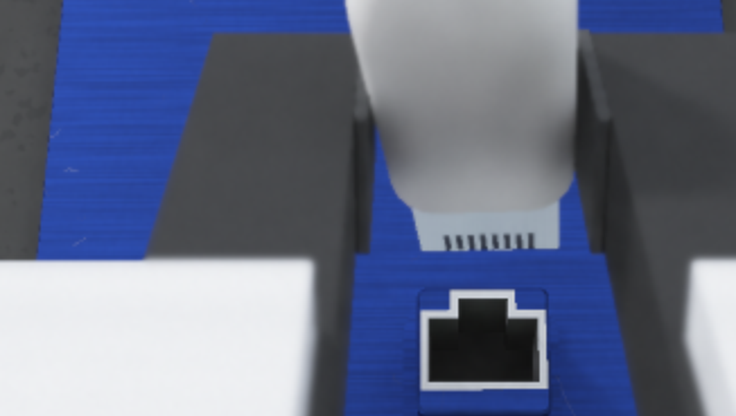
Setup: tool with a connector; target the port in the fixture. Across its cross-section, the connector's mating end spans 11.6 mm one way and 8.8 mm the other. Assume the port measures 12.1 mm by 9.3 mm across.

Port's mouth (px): (483, 349)
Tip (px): (489, 214)
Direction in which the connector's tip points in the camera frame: [0.08, 0.45, 0.89]
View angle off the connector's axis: 21.1 degrees
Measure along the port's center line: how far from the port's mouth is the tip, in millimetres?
Hard to tell when looking along the axis: about 40 to 59 mm. A look from the side would help.
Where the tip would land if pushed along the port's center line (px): (483, 337)
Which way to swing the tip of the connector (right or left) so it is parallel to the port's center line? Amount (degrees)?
Left, 3.3 degrees
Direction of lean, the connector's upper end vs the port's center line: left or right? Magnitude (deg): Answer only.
Left, 3.3 degrees
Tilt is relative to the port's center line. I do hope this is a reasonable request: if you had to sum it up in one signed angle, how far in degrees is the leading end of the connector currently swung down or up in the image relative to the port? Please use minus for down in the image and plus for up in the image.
-2.6°
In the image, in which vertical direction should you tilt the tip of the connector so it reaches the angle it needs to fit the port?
Up
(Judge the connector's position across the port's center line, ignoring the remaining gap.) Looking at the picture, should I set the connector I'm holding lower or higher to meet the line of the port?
lower
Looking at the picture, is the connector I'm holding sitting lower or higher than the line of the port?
higher
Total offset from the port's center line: 1.3 mm
